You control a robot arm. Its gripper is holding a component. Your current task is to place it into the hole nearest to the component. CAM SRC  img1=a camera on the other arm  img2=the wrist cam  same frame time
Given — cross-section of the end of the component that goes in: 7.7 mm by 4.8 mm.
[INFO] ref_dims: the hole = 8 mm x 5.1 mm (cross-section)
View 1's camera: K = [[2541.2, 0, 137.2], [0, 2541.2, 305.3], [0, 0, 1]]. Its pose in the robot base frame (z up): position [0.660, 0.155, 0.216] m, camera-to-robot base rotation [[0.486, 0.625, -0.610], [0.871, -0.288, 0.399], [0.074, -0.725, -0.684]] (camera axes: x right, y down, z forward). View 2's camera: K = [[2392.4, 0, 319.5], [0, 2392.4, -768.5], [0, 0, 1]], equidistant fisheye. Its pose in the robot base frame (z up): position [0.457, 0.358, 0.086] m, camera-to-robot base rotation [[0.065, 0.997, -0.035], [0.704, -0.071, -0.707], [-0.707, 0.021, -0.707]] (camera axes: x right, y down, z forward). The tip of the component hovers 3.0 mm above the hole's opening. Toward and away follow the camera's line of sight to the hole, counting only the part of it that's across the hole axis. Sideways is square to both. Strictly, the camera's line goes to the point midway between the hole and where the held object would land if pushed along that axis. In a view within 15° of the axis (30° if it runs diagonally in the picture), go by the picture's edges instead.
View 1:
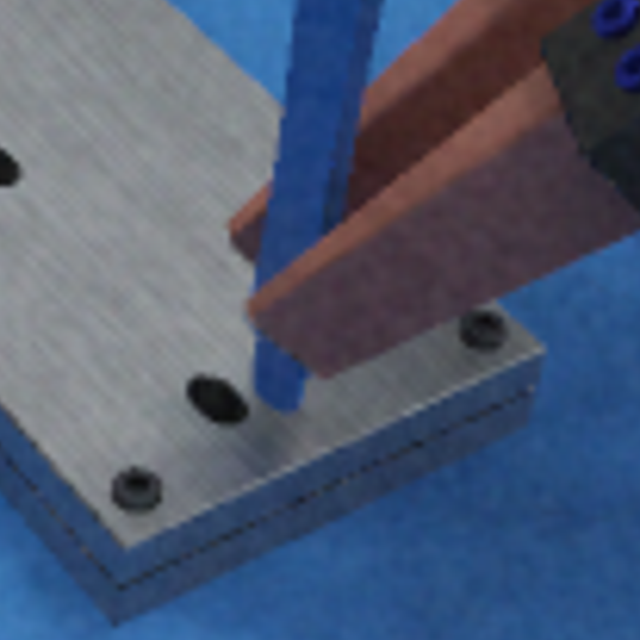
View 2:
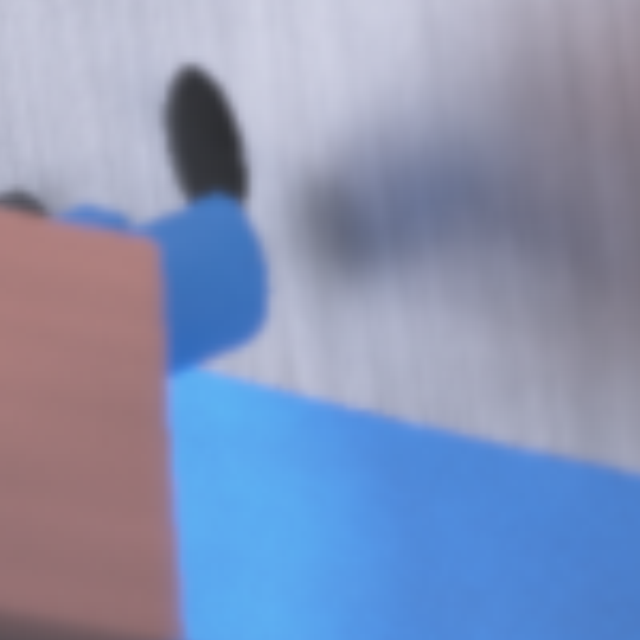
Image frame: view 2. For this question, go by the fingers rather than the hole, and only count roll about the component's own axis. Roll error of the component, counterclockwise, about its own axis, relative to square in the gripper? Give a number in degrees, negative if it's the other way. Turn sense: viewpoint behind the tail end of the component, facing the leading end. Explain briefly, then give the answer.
Across its leading end, its midline runs from [227, 194] to [244, 340]
Square in the fingers, that would run from [251, 207] to [221, 327]
So it's rolled about 25° counterclockwise
=> 25
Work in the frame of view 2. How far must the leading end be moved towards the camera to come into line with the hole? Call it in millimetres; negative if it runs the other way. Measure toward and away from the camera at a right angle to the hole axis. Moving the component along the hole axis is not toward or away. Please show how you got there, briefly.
View 2: leading end at [235, 268], hole at [205, 149]
View 1: leading end at [276, 391], hole at [216, 400]
Let g be the gap along the axis, d the offset away from view 2's camera, and s the offset downward in view 2
s ≈ 5.9 mm
In view 2 it looks 0.7 mm out along the axis: 0.79 g + 0.61 d - 0.02 s = 0.7
In view 1 it looks 1.8 mm out along the axis: 0.71 g - 0.63 d - 0.32 s = 1.8
Solving: g = 3.0 mm, d = -2.5 mm
=> -2.5
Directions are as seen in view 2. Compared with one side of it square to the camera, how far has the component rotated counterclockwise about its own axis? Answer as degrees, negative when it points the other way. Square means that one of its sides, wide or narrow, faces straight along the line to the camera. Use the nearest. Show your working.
Across its leading end, its midline runs from [227, 194] to [244, 340]
Square to the camera, that would run from [204, 196] to [267, 340]
So it's rolled about 26° clockwise
=> -26
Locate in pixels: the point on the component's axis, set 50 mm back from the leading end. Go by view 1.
[333, 32]
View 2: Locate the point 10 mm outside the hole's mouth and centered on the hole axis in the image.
[44, 206]
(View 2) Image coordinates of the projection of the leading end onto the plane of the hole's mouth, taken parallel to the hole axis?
[282, 249]
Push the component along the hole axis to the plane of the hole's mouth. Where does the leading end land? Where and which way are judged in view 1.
[273, 410]
